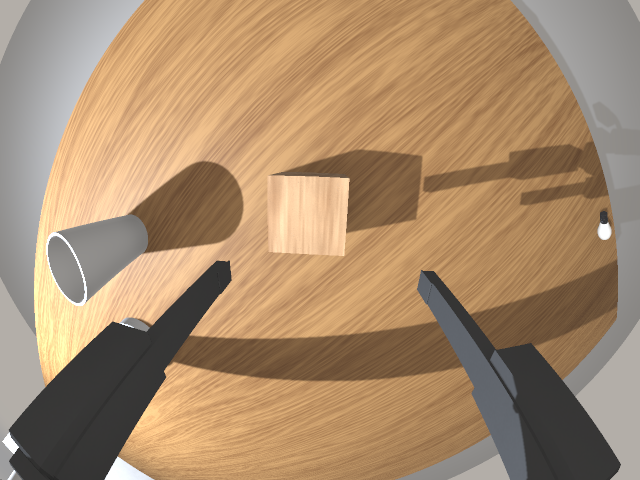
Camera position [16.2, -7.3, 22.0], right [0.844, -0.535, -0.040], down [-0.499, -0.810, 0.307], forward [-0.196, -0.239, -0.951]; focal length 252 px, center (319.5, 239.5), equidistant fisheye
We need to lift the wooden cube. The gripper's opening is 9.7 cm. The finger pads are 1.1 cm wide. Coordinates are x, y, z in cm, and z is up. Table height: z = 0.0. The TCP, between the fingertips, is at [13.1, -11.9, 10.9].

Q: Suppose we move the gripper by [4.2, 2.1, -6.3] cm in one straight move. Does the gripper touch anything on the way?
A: Yes

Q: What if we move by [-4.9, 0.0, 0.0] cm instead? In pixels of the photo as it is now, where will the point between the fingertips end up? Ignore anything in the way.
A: [250, 316]

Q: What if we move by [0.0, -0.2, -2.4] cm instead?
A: [327, 260]

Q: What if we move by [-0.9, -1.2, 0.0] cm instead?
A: [322, 303]
